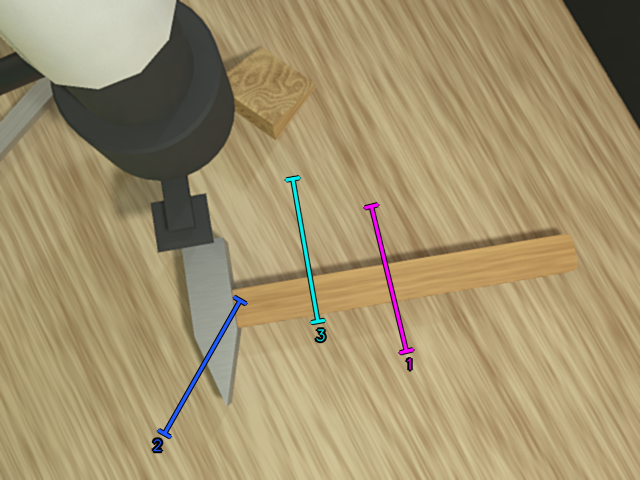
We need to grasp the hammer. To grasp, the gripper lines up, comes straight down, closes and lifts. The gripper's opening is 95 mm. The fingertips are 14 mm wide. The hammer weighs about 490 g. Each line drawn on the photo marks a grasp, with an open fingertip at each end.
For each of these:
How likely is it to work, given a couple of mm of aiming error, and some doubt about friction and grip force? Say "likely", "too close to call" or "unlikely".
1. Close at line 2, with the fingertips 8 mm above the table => unlikely
